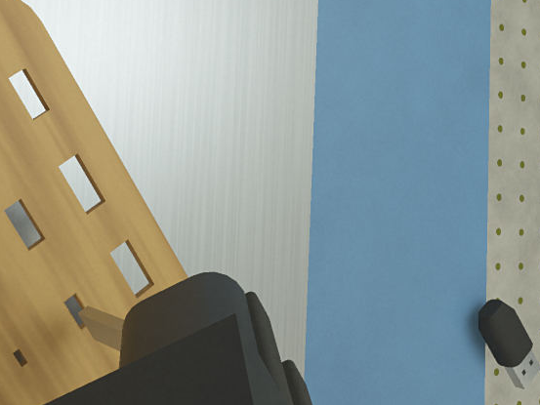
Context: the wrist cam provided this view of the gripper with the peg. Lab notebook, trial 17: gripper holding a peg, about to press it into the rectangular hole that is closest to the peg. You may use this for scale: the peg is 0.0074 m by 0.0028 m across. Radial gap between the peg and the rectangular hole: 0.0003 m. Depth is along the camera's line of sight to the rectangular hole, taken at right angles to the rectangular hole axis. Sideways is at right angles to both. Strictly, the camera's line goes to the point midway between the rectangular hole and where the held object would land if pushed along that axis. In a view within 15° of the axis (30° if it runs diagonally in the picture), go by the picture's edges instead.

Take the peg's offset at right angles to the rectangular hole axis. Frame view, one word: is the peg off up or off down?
down
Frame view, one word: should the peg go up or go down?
up
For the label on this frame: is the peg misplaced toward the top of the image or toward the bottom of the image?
Bottom
